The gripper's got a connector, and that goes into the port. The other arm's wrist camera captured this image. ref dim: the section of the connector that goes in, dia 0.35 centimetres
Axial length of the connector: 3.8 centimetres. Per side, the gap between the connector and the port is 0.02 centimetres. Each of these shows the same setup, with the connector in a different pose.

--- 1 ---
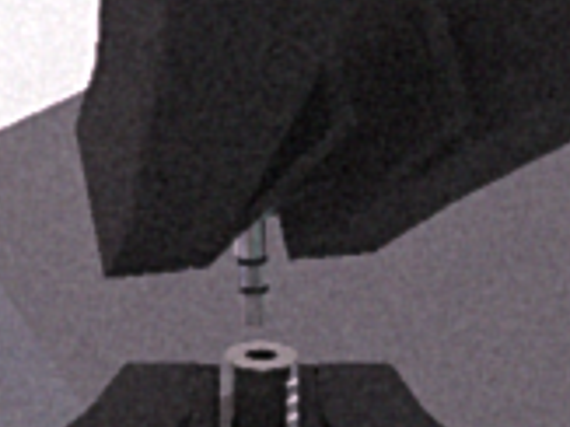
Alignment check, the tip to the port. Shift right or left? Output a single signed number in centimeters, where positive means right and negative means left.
0.06
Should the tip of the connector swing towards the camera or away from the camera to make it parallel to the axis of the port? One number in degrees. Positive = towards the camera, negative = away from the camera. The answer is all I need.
2
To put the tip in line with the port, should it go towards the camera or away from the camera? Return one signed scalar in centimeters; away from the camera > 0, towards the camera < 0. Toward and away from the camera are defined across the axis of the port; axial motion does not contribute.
-0.15
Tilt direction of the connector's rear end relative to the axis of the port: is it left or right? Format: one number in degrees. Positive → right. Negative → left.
-4
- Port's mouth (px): (261, 355)
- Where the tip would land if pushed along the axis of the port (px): (255, 350)

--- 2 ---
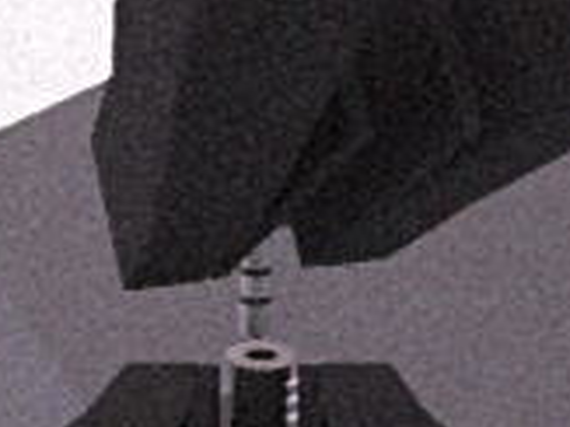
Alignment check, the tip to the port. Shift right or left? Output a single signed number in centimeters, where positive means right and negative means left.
0.08
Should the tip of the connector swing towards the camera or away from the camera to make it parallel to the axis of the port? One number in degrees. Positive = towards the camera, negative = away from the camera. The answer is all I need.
0
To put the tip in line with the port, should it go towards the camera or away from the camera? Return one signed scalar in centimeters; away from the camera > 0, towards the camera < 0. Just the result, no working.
-0.07
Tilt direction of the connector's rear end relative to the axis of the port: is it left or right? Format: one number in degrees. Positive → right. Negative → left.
0
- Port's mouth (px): (261, 355)
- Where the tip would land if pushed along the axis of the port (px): (254, 352)

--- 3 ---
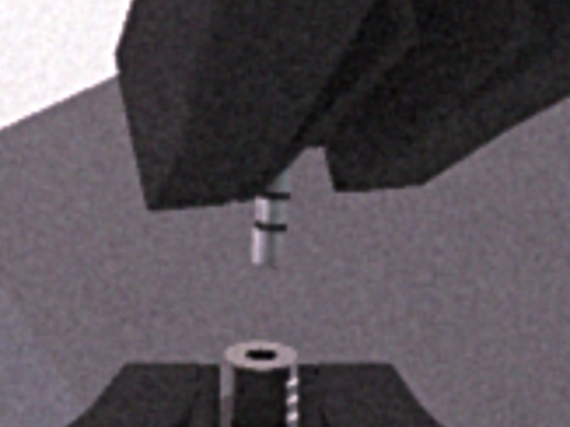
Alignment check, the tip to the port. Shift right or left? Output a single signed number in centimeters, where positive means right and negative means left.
-0.03
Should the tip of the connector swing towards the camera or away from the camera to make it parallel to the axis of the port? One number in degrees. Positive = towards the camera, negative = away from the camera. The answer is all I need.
-2
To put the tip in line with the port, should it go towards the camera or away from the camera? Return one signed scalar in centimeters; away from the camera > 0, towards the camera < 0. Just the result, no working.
0.32
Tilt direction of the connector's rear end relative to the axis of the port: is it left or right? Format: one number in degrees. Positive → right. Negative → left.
5
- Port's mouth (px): (261, 355)
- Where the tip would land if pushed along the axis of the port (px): (263, 365)

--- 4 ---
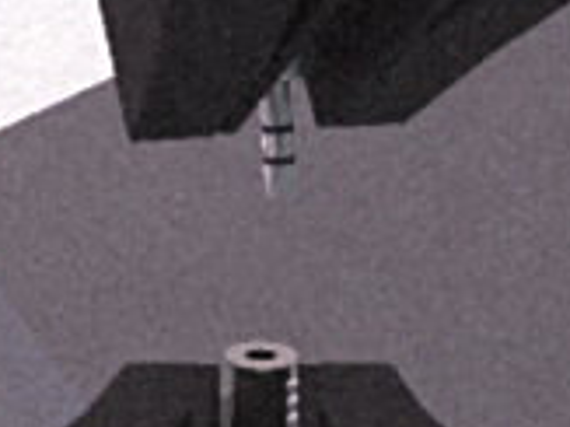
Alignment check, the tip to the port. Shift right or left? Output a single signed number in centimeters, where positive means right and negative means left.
-0.19
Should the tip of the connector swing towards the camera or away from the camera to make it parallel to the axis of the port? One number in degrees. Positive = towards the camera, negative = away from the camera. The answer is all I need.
0
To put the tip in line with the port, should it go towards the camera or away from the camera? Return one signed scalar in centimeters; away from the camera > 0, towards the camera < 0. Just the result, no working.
-0.09
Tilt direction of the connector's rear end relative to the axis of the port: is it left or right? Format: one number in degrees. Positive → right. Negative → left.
-5
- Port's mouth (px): (261, 355)
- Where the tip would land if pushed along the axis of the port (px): (278, 352)

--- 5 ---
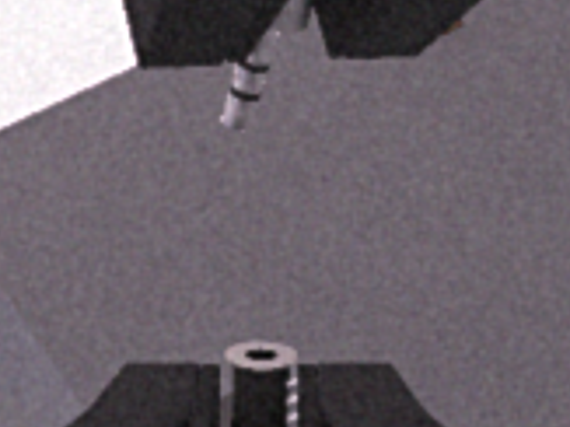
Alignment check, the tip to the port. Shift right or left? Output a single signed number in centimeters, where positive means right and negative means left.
0.34
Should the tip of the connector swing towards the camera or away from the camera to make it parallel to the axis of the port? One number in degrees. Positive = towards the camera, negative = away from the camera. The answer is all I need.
15
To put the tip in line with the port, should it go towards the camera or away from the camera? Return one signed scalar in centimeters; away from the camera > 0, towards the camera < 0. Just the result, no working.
-0.58
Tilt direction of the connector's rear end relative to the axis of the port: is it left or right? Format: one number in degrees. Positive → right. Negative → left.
13
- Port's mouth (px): (261, 355)
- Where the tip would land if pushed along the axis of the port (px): (232, 336)

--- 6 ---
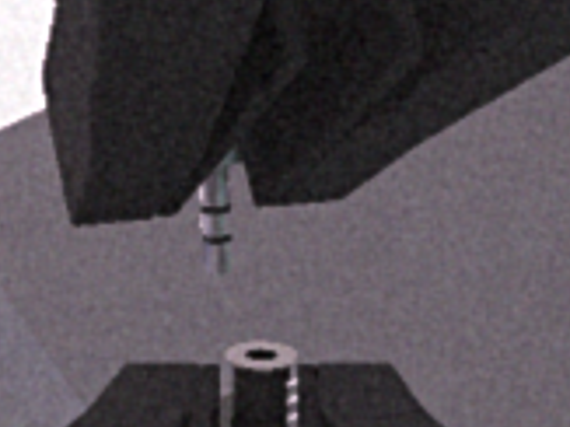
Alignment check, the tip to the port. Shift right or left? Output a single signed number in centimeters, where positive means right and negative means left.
0.50
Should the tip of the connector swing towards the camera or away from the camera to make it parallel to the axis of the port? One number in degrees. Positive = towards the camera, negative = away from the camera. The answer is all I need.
2
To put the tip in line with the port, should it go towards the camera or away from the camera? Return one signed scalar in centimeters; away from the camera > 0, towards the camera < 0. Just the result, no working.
-0.39
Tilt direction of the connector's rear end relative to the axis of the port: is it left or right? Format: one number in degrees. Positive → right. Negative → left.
-4
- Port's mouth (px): (261, 355)
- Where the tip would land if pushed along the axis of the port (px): (219, 342)

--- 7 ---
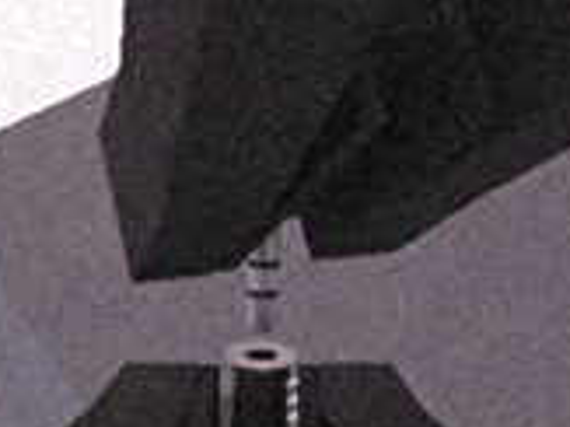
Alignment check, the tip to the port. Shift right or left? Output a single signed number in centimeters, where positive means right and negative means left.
0.00
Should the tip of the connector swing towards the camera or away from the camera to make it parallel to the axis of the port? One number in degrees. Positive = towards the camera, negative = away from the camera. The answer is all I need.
0
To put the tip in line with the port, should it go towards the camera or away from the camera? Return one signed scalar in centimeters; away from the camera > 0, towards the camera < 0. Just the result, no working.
0.00
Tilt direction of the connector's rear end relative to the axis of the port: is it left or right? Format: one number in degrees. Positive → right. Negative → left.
0
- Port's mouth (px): (261, 355)
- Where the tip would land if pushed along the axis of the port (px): (261, 355)

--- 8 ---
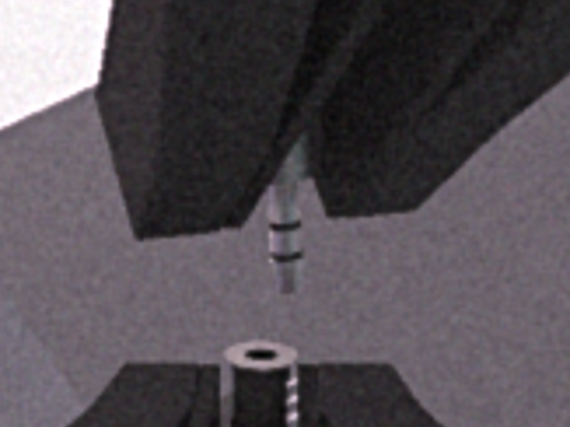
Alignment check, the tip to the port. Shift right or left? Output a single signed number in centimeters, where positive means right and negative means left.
-0.31
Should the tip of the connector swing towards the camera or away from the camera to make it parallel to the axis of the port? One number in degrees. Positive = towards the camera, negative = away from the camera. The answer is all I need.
3
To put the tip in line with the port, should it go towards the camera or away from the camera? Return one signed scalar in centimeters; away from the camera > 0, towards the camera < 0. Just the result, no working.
0.10
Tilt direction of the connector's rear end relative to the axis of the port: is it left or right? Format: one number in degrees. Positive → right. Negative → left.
-6
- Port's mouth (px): (261, 355)
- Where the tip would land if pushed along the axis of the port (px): (287, 359)
